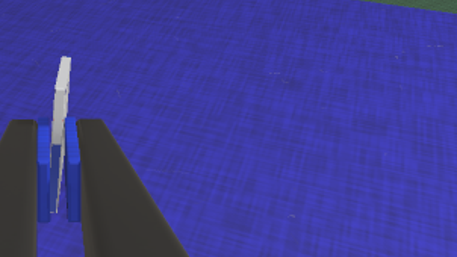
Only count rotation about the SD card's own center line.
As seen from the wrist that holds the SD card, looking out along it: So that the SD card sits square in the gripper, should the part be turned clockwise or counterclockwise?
counterclockwise
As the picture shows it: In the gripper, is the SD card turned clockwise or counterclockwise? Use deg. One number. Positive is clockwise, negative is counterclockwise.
4
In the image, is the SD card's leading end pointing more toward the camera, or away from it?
away
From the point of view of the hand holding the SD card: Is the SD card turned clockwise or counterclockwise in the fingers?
clockwise
